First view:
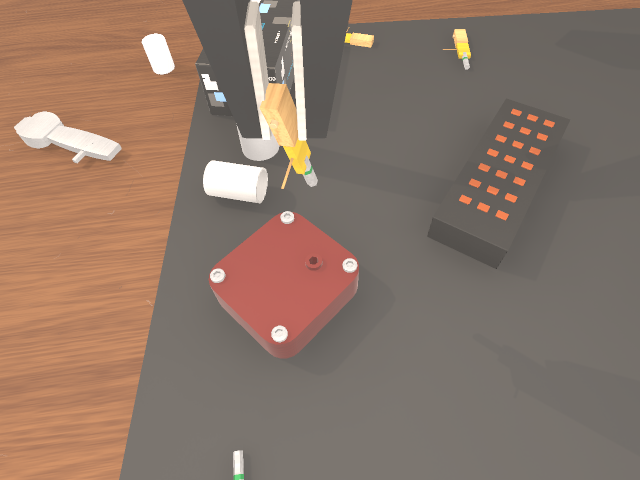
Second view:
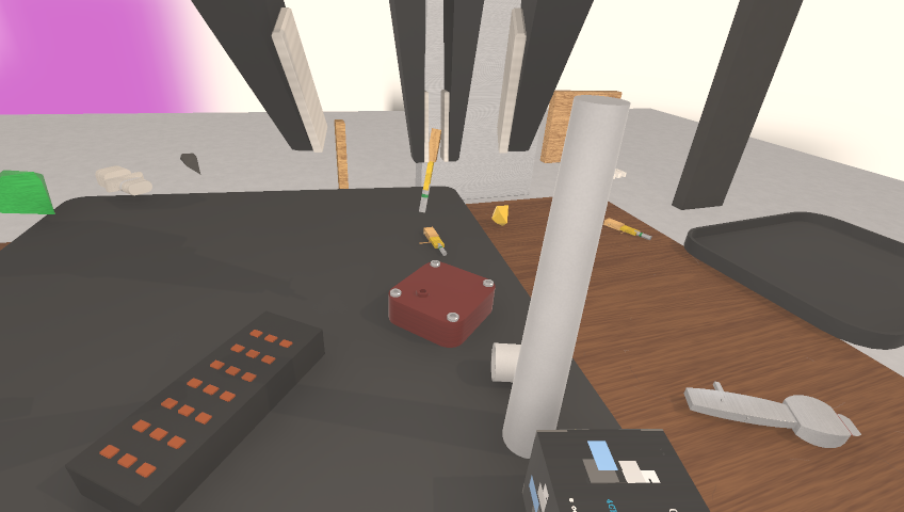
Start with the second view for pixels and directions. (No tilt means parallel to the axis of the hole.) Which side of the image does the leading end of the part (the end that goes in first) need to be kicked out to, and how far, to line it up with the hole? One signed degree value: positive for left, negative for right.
-8°
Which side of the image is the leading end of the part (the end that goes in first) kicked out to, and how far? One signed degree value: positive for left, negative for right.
8°
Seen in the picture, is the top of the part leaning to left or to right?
right
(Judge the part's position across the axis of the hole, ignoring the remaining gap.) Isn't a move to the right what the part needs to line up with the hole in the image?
Yes
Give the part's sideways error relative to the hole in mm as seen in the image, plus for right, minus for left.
-2.0 mm
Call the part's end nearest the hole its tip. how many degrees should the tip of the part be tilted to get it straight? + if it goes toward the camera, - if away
-13°
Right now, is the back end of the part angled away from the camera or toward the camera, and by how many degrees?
Away from the camera, 13 degrees
